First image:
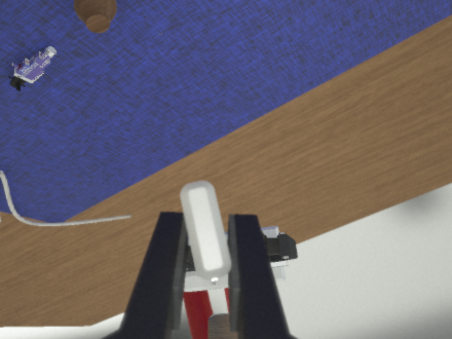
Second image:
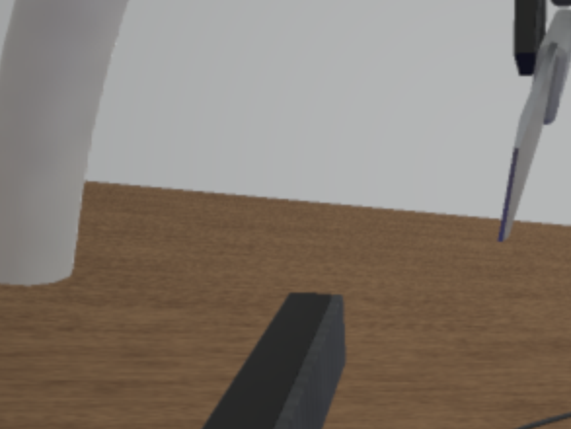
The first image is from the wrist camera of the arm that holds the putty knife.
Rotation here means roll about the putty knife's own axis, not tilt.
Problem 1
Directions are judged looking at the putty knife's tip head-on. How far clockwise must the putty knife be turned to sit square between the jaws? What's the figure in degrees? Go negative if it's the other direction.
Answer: -15
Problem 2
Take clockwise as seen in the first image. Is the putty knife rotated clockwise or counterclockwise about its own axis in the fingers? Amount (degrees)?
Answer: counterclockwise, 15°
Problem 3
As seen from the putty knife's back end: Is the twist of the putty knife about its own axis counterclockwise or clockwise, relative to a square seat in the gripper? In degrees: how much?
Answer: counterclockwise, 15°
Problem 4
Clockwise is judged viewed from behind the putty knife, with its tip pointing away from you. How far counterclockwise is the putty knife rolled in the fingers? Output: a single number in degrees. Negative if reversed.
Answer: 15
